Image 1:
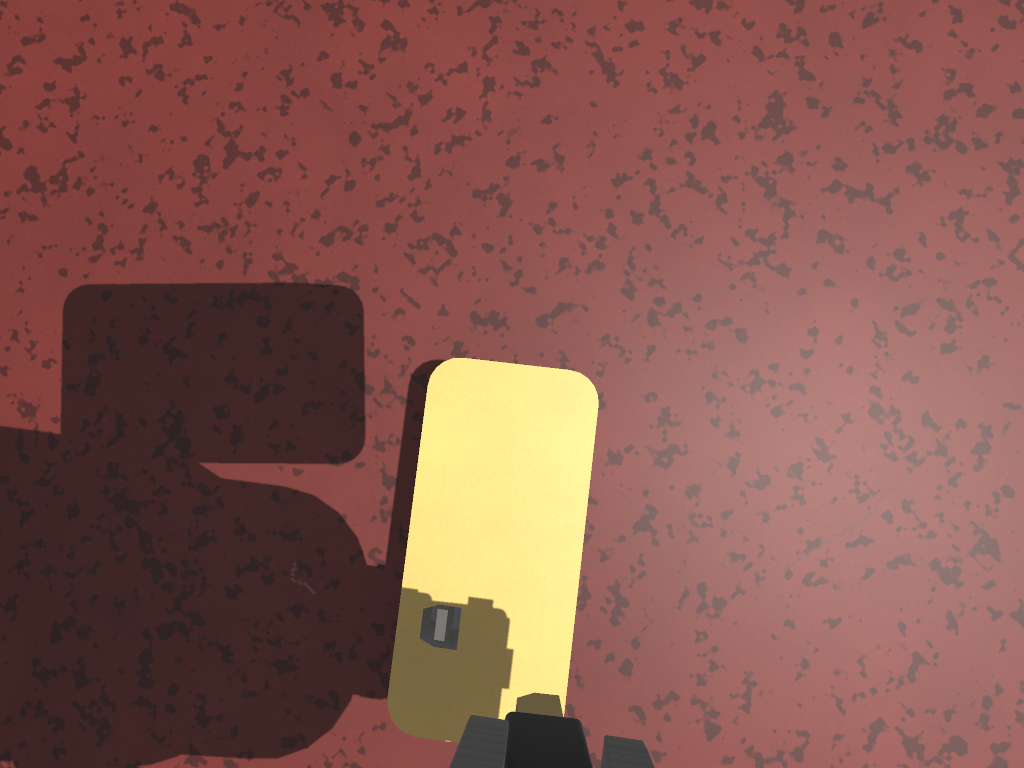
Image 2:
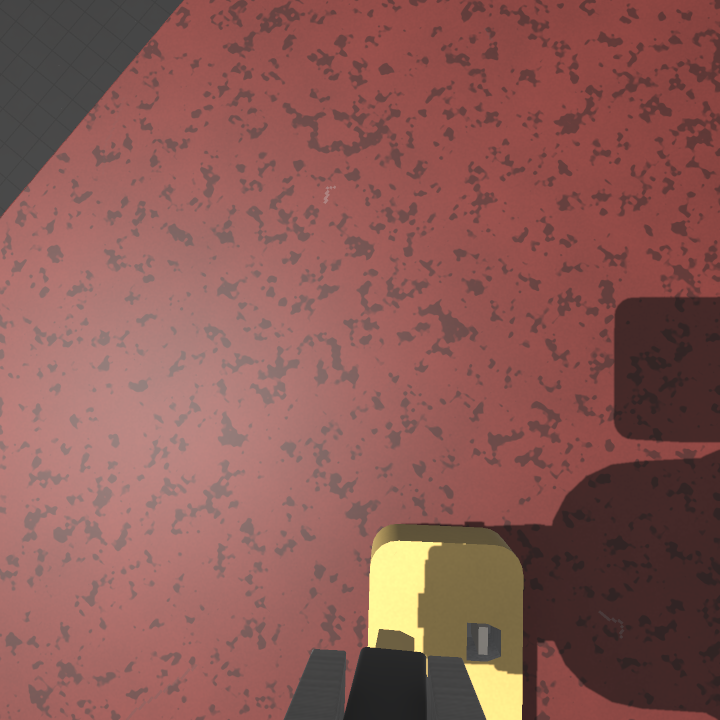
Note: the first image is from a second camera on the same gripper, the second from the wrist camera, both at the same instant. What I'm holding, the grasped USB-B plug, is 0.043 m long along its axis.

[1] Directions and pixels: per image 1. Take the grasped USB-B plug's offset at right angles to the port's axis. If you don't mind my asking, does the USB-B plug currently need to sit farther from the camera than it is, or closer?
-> closer

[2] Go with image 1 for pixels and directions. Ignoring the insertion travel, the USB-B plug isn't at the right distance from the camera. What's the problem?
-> It's too far from the camera.

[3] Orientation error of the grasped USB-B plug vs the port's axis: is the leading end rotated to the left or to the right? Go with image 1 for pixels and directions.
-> left

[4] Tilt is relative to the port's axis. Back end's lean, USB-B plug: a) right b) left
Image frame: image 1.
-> a

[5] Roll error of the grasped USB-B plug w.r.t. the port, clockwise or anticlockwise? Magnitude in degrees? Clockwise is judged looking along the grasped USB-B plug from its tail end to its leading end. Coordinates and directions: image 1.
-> 0°
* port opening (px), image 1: (440, 626)
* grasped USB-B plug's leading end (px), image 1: (535, 715)
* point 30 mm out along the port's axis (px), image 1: (405, 690)
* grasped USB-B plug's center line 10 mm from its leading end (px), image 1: (538, 747)
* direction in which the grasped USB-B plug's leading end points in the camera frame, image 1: [-0.02, 0.06, 1.00]
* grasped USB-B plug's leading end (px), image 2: (396, 650)
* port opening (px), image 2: (483, 642)
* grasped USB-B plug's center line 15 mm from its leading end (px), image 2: (391, 692)
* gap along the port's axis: 18.8 mm
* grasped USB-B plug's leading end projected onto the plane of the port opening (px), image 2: (394, 610)
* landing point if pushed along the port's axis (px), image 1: (537, 671)

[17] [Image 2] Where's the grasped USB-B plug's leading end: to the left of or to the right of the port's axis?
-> left

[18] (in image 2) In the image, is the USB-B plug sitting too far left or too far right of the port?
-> Left
